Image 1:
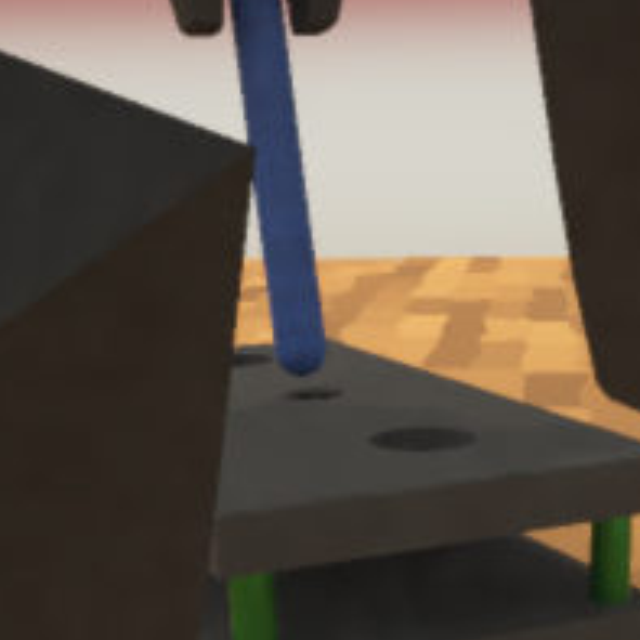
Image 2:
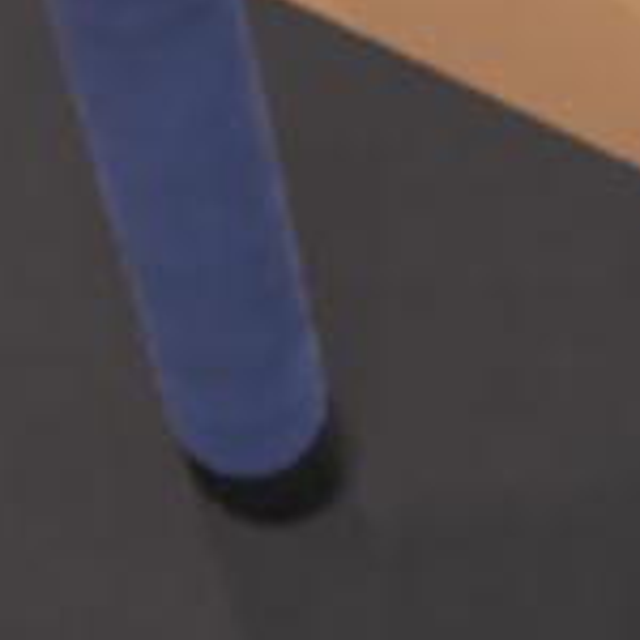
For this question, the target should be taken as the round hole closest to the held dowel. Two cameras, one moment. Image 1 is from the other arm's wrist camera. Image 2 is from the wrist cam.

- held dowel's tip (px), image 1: (304, 375)
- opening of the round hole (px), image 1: (314, 394)
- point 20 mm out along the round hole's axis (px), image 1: (309, 250)
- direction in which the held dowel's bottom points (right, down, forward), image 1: [0.13, 0.99, 0.08]
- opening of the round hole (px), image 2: (269, 438)
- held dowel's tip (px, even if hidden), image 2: (256, 435)
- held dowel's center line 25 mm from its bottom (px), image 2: (171, 104)
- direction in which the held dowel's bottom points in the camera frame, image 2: [0.18, 0.73, 0.66]
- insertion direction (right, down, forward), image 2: [-0.07, 0.63, 0.78]
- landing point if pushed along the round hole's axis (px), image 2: (249, 458)
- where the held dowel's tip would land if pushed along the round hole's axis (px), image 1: (305, 394)

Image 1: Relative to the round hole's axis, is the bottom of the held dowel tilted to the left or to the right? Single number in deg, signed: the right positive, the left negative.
+5

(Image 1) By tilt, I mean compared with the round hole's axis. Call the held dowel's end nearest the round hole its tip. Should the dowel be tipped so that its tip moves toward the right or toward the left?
Its tip should move toward the left.

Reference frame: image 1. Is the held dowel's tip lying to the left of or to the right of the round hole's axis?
left

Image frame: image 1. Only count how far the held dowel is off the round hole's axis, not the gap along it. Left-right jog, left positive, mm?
-1 mm

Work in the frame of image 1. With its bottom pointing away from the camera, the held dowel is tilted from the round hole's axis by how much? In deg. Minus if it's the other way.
-16

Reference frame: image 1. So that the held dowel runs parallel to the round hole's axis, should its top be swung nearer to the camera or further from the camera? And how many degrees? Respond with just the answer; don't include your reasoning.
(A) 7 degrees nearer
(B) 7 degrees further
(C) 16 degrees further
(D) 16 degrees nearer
D
